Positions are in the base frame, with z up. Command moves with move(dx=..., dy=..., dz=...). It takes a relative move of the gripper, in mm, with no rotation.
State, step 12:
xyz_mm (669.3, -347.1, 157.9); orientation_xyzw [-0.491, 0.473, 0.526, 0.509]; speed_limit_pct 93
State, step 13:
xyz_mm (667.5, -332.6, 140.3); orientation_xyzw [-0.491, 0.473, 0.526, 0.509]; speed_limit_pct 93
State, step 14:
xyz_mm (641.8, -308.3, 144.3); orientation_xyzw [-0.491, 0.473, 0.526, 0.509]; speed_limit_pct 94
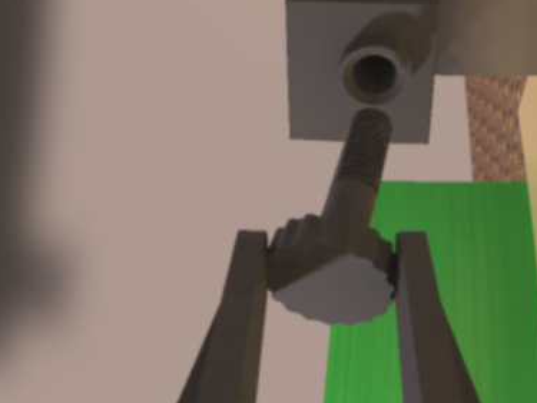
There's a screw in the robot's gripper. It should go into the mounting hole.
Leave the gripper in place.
move(dx=0.0, dy=0.0, dz=0.0)
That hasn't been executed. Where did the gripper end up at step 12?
(669.3, -347.1, 157.9)
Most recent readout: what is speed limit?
94%
